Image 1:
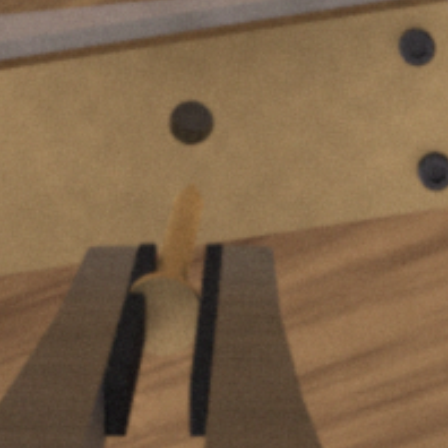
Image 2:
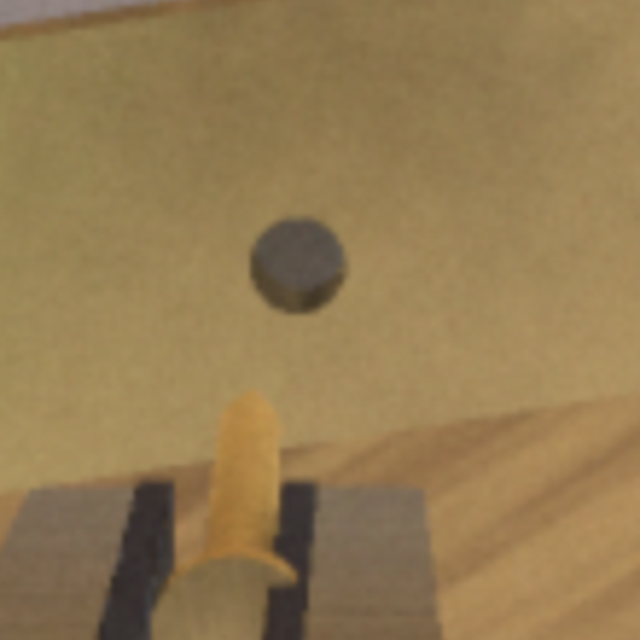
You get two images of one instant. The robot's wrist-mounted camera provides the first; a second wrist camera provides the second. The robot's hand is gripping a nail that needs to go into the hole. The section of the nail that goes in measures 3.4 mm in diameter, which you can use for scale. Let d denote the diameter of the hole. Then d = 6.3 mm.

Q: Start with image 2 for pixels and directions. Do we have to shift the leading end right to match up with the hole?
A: yes
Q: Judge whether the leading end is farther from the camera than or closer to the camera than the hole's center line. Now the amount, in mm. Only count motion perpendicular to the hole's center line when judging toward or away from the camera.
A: farther, 0.6 mm
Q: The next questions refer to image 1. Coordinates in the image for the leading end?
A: [193, 185]
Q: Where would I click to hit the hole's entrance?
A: [191, 122]
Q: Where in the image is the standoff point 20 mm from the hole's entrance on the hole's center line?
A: [180, 183]
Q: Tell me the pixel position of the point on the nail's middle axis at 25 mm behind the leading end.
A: [167, 293]
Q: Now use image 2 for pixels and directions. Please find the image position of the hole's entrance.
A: [298, 265]
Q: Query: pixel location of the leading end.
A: [252, 393]
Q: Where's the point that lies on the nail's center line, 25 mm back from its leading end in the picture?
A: [236, 598]
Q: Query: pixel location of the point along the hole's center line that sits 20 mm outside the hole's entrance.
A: [282, 379]
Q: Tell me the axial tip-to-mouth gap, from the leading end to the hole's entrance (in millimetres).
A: 21.2 mm
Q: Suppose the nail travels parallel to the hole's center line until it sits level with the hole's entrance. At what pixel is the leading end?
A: [273, 271]
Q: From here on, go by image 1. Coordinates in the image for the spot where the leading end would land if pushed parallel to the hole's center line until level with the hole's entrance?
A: [202, 120]
